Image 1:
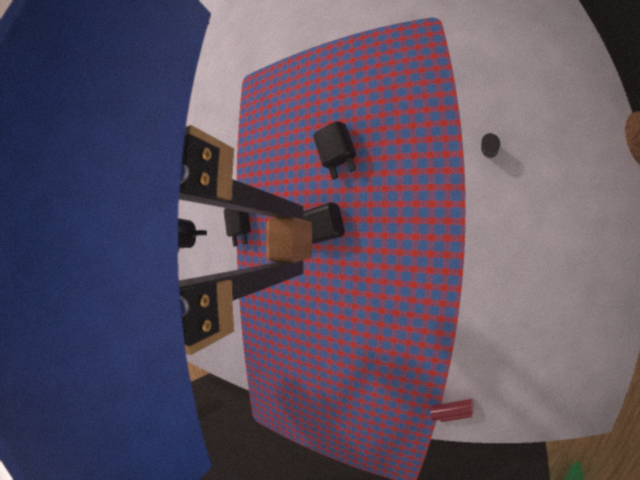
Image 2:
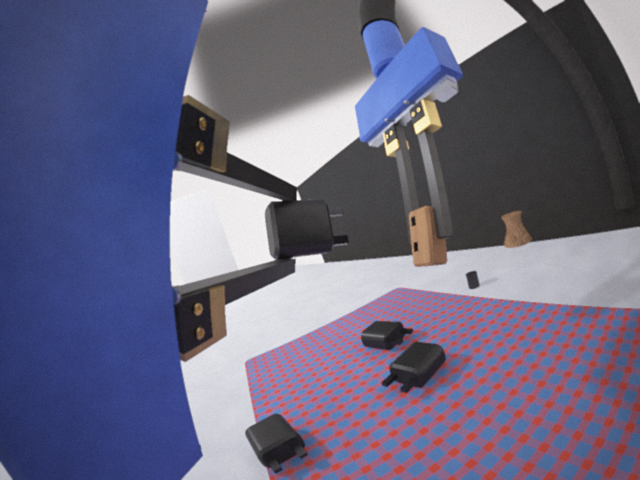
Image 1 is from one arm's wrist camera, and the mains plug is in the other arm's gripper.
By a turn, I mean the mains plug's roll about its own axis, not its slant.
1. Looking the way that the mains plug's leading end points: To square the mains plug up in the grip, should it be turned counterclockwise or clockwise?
clockwise
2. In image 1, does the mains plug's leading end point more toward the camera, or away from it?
toward
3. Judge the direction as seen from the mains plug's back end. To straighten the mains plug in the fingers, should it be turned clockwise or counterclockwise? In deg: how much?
clockwise, 15 degrees
